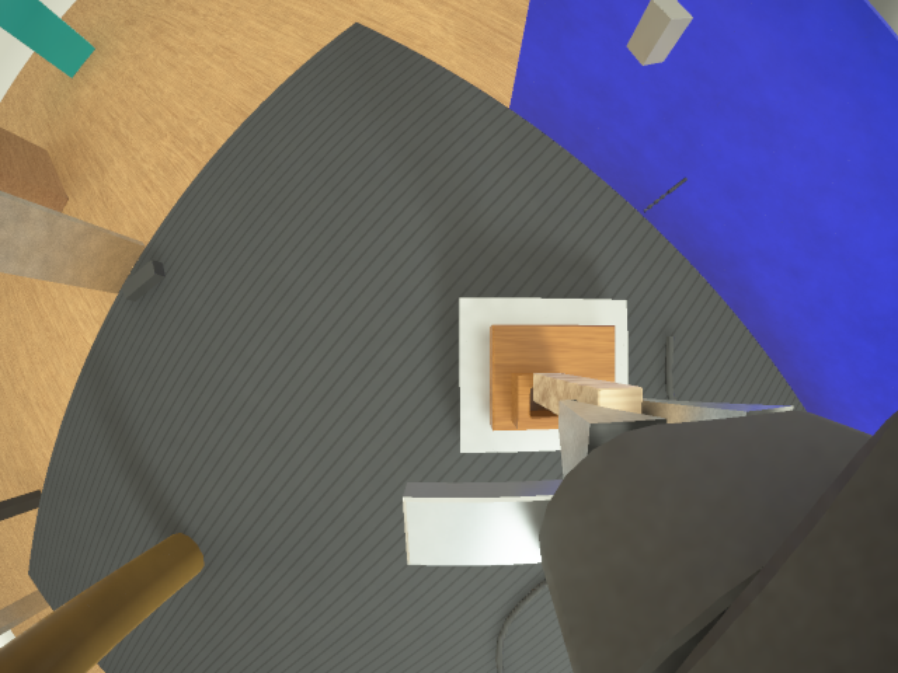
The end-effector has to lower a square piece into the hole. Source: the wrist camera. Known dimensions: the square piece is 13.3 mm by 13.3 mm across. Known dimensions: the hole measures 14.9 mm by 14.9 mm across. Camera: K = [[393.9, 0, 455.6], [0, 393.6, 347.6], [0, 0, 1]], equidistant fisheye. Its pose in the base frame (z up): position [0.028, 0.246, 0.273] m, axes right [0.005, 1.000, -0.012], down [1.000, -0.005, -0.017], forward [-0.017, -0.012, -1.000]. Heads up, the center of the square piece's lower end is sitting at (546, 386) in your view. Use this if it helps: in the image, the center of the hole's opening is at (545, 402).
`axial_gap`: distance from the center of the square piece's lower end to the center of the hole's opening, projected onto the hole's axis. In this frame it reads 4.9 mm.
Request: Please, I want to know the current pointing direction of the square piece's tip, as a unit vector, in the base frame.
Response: [0.00, -0.02, -1.00]
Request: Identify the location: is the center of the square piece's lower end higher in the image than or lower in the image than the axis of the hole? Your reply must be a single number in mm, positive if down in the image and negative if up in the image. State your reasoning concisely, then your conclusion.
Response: Tip at (546, 386), hole at (545, 402)
Gap along the axis ≈ 4.9 mm
Pushed straight in, it lands at (544, 386)
Its miss has a component of 16.2 px up in the image
Scale that way ≈ 2.02 px/mm
Offset = 16.2 / 2.02 = 8.0 mm
Answer: -8.0
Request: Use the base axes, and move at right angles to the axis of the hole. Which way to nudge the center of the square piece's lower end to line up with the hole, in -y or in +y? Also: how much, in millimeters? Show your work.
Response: Move right ≈ 0.5 mm, along [0.00, 1.00, 0.00]
Move down in the image ≈ 8.0 mm, along [1.00, 0.00, 0.00]
y: 0.5 × 1.0 + 8.0 × 0.0 = 0.5 mm
Answer: +y, 0.5 mm
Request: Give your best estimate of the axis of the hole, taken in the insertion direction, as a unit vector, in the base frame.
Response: [0.00, 0.00, -1.00]
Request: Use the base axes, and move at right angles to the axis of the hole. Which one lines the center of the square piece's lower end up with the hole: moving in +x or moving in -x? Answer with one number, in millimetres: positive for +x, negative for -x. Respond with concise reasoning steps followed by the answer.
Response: Move right ≈ 0.5 mm, along [0.00, 1.00, 0.00]
Move down in the image ≈ 8.0 mm, along [1.00, 0.00, 0.00]
x: 0.5 × 0.0 + 8.0 × 1.0 = 8.0 mm
Answer: 8.0
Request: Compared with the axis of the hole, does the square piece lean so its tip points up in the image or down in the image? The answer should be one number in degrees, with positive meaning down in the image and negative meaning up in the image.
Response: 0
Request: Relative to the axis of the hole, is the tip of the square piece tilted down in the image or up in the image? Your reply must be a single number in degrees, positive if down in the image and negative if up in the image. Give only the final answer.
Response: 0
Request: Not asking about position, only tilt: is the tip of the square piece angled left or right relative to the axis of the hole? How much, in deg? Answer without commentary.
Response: Left, 1°
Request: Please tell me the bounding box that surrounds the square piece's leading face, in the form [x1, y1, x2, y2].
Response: [533, 373, 559, 400]
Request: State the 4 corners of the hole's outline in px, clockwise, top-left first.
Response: (530, 387), (559, 386), (559, 416), (530, 417)
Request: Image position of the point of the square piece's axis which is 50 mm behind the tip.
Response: (578, 398)
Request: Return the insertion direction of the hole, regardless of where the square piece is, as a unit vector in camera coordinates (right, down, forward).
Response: [0.01, 0.02, 1.00]
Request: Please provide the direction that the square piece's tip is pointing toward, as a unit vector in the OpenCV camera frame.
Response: [0.00, 0.02, 1.00]
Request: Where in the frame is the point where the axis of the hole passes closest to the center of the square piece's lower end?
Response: (547, 403)
